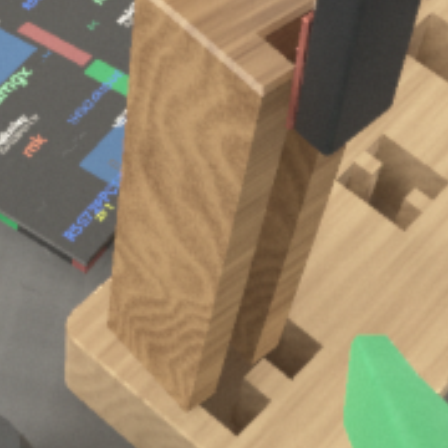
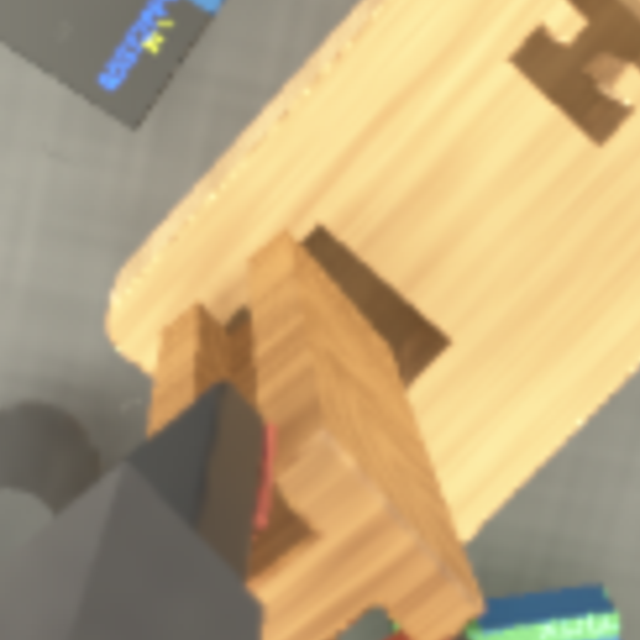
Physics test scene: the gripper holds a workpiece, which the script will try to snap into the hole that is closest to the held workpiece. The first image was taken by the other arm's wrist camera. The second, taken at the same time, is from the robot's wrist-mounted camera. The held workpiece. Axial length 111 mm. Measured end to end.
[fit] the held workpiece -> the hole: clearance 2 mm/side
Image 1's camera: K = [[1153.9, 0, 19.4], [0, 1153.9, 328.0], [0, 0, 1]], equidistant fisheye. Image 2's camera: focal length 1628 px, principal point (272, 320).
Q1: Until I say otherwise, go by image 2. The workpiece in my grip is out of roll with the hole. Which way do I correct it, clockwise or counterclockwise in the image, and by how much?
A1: Counterclockwise, by 8°.

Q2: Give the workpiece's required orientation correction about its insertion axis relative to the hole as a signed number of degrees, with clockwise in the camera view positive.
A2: -8°

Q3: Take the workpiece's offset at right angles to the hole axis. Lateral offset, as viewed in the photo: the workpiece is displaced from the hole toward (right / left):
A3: Left

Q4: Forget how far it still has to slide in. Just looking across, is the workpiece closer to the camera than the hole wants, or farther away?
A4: closer

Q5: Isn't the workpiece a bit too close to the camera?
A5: Yes
